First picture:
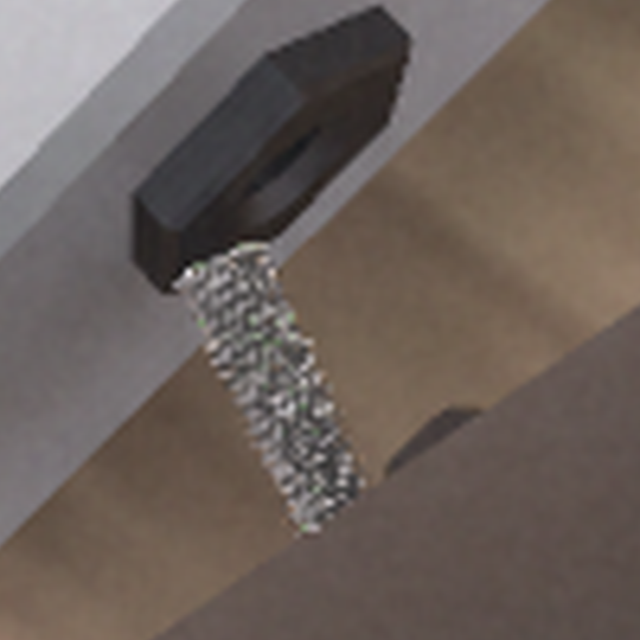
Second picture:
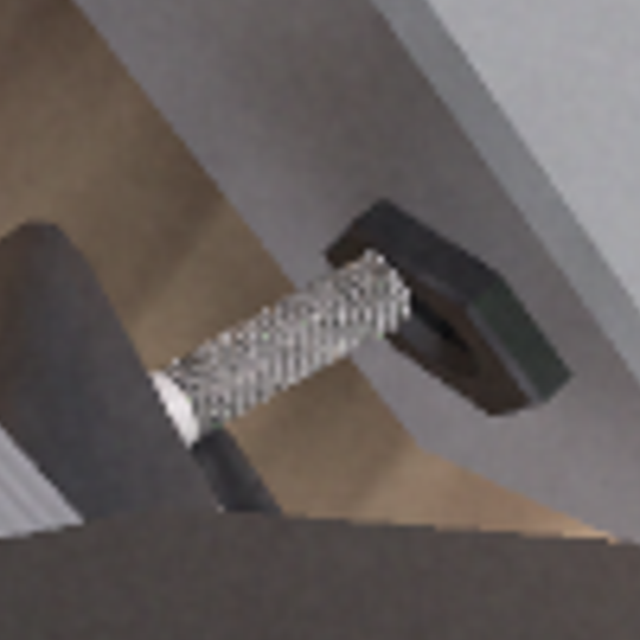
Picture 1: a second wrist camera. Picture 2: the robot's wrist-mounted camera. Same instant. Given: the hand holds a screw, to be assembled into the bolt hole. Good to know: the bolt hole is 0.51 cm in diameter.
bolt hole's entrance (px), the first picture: (290, 175)
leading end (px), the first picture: (219, 261)
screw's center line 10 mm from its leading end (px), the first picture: (324, 489)
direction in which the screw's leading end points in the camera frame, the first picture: [-0.42, -0.91, 0.06]
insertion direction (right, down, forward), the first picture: [-0.66, -0.74, 0.15]
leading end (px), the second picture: (386, 286)
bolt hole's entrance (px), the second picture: (425, 329)
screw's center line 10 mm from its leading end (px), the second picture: (217, 382)
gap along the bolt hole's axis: 0.7 mm
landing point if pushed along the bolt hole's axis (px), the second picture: (396, 277)
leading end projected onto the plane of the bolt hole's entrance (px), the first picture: (208, 248)

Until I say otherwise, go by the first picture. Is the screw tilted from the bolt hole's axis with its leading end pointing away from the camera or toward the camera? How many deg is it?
toward, 4 deg

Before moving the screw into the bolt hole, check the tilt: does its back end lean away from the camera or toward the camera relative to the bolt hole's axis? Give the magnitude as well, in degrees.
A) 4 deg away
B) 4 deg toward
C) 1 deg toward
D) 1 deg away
A

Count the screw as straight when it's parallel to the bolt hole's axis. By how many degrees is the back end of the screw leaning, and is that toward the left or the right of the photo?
17°, toward the left.

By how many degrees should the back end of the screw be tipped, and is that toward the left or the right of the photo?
17°, toward the right.

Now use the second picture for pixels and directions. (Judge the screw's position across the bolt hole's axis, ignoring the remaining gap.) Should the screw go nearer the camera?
No

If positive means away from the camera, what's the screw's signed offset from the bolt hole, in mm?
-3.3 mm
